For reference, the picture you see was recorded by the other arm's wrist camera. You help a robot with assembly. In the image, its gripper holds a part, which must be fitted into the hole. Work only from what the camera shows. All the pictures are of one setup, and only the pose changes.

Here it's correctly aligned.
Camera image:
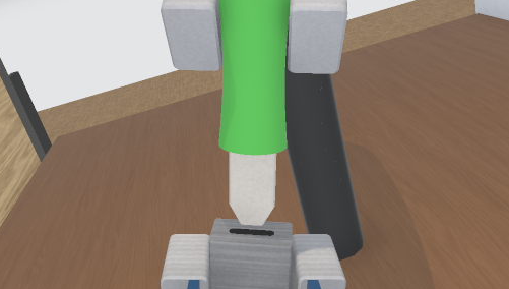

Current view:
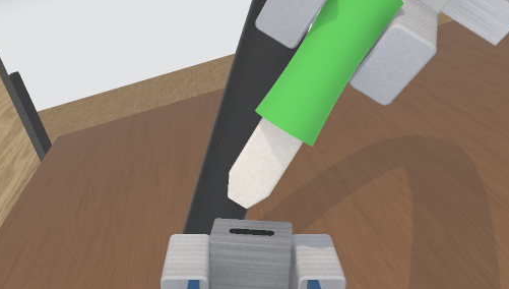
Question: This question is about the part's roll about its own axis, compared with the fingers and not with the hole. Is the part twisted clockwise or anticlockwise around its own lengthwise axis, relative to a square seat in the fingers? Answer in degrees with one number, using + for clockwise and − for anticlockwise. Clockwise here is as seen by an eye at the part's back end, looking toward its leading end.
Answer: 3
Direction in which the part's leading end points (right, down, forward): [-0.51, 0.84, 0.17]

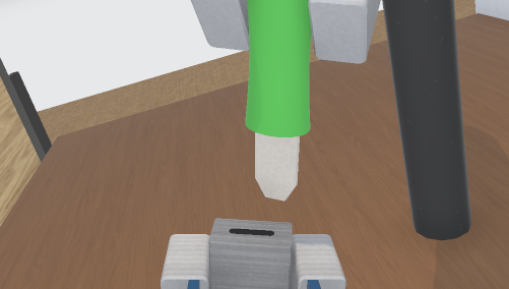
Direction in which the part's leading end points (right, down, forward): [0.02, 0.87, 0.50]

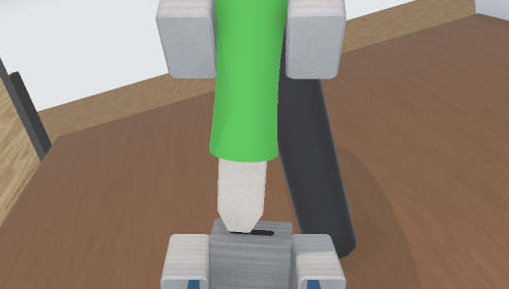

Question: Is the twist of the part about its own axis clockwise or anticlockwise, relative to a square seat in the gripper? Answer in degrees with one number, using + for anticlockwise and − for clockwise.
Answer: 0
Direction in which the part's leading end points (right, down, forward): [-0.04, 0.92, 0.39]

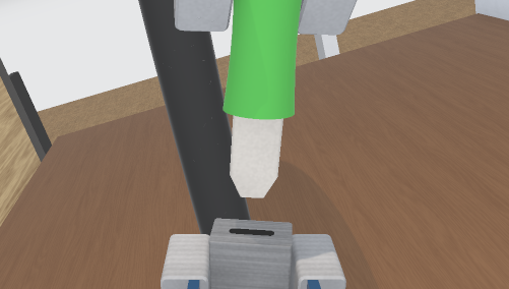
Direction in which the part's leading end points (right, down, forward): [-0.05, 0.93, 0.38]

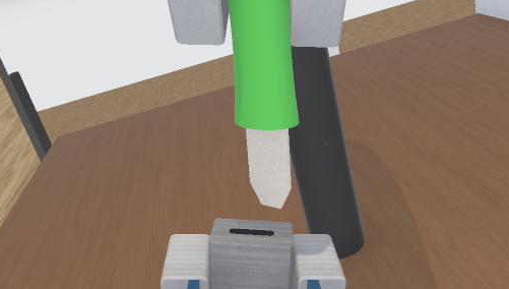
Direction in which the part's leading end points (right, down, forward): [0.09, 0.94, 0.33]

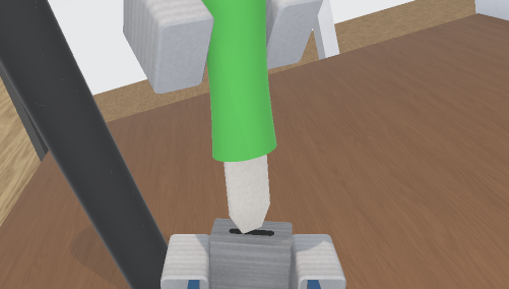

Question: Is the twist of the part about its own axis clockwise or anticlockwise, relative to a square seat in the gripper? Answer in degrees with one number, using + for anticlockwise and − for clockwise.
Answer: 1
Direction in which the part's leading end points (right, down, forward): [0.09, 0.92, 0.38]

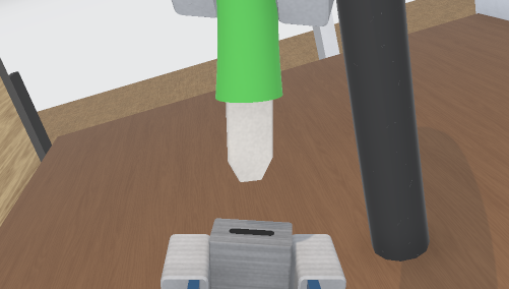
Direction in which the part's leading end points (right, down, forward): [0.03, 0.94, 0.34]
